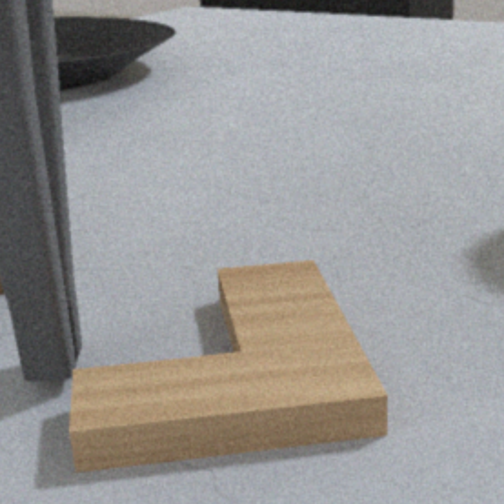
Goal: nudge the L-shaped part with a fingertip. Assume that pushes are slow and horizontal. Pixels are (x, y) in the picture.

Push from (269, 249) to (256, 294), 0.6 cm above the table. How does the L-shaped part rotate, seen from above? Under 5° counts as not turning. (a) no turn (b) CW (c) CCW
a
